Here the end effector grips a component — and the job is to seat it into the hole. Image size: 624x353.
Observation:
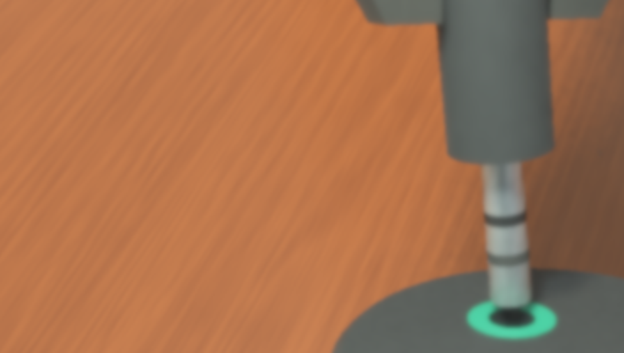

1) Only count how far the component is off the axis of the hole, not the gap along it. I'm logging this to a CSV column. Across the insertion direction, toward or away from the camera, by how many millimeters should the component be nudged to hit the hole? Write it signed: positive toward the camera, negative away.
1.5
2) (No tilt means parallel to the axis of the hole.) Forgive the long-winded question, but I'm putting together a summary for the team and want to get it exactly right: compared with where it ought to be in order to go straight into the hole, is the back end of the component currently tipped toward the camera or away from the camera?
Toward
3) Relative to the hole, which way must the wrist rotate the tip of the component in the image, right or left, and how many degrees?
Left, 5.2 degrees
